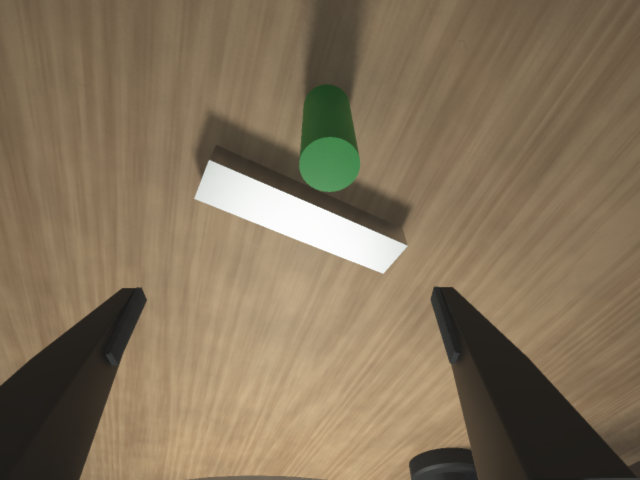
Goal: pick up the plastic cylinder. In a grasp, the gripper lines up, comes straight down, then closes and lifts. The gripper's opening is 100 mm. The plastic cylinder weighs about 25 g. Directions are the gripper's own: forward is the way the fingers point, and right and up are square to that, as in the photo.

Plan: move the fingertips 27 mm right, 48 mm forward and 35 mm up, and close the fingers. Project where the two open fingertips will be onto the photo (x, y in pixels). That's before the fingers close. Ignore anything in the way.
[232, 139] and [490, 139]

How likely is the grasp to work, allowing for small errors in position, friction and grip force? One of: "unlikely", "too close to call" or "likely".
unlikely

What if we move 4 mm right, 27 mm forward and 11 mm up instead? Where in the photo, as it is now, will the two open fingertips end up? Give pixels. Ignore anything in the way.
[171, 220] and [431, 219]

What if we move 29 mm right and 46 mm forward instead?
[247, 214] and [473, 214]

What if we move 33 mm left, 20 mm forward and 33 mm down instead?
[108, 312] and [333, 311]

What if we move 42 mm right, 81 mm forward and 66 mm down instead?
[287, 268] and [448, 268]

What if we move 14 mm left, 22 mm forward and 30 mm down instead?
[149, 301] and [375, 301]

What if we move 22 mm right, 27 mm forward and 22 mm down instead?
[230, 281] and [457, 280]

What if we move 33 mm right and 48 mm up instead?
[218, 172] and [588, 171]
